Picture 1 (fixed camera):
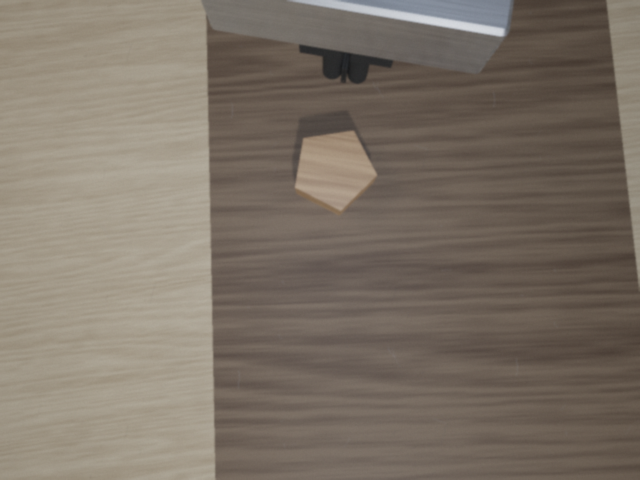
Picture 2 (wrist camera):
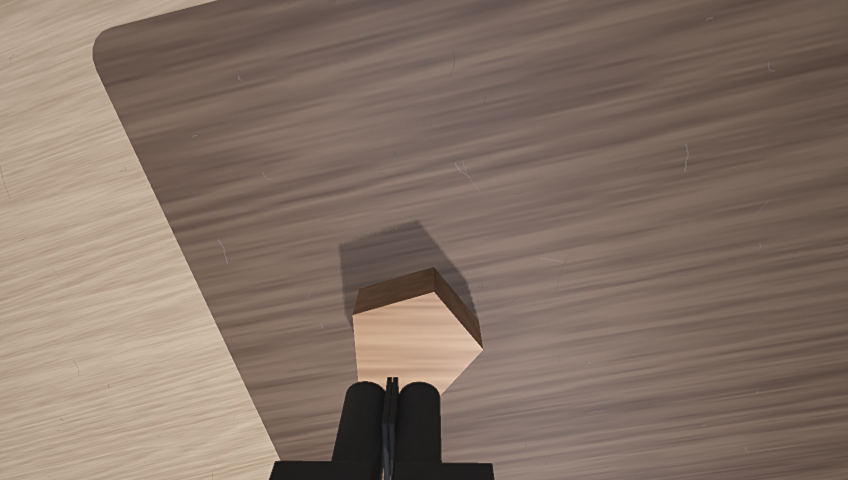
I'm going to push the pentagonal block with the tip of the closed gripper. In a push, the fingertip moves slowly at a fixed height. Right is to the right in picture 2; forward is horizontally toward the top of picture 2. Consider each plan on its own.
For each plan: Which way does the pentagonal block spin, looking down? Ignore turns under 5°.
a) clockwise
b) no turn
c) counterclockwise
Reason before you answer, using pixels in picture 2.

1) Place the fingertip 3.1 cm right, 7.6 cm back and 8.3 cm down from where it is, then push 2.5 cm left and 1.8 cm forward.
Center of mass: [413, 334]
Path: [470, 402] to [420, 374]
Looking along the push, its line passes 1.3 cm left of the center of mass.
Pushing on the left turns it clockwise.
Answer: a

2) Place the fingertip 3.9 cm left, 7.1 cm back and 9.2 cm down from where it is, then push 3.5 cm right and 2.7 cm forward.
Center of mass: [413, 334]
Path: [332, 381] to [399, 339]
Looking along the push, its line passes 0.1 cm left of the center of mass.
That leaves almost no lever to turn it.
Answer: b

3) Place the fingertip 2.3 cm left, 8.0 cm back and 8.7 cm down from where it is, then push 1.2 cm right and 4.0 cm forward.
Center of mass: [413, 334]
Path: [364, 401] to [386, 336]
Looking along the push, its line passes 1.2 cm left of the center of mass.
Pushing on the left turns it clockwise.
Answer: a

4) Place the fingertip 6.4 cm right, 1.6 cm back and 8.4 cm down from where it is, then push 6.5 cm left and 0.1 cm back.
Center of mass: [413, 334]
Path: [551, 297] to [405, 298]
Looking along the push, its line passes 2.4 cm right of the center of mass.
Pushing on the right turns it counterclockwise.
Answer: c

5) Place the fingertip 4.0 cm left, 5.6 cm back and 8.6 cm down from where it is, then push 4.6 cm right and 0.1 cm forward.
Center of mass: [413, 334]
Path: [326, 365] to [421, 365]
Looking along the push, its line passes 1.5 cm right of the center of mass.
Pushing on the right turns it counterclockwise.
Answer: c
